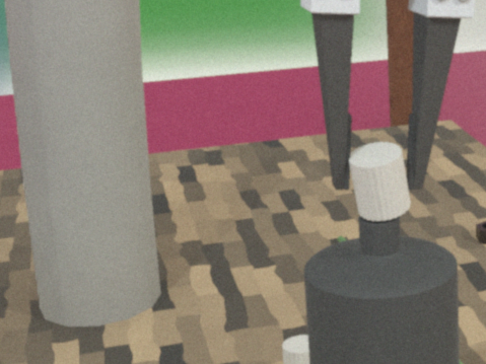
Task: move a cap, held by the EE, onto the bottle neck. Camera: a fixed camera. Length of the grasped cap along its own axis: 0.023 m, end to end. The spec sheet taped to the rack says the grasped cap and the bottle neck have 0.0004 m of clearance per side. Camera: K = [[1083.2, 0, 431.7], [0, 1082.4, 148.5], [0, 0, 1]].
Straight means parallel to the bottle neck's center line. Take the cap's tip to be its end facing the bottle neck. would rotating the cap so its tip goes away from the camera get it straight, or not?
no

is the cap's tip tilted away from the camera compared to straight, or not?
yes

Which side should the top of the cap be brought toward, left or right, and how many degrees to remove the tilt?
Right, 7°

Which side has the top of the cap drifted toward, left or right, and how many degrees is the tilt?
Left, 7°

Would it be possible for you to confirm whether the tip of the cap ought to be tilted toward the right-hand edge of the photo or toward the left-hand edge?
It ought to be tilted toward the left-hand edge.

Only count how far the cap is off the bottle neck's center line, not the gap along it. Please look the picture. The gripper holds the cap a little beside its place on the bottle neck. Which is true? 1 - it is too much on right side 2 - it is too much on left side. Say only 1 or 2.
1

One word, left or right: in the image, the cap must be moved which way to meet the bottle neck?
left

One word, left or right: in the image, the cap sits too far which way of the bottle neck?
right
